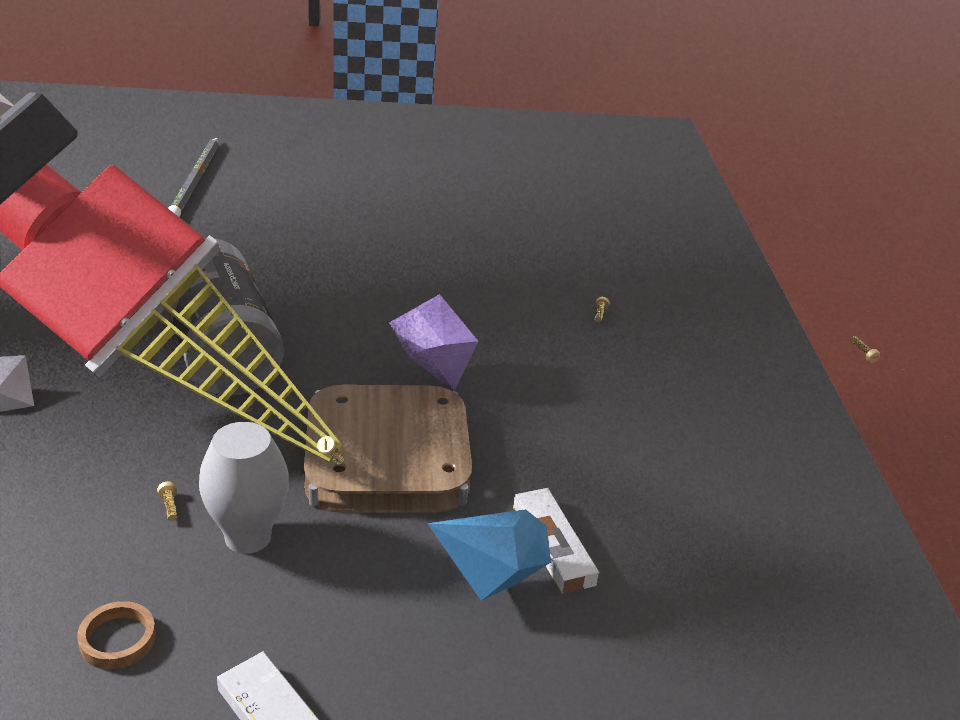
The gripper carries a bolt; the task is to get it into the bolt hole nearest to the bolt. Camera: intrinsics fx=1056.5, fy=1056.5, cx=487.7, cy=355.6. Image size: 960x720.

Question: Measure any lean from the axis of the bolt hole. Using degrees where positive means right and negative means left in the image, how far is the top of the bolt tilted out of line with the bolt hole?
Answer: -17.2°
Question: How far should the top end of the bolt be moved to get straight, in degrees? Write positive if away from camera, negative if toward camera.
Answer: +27.0°
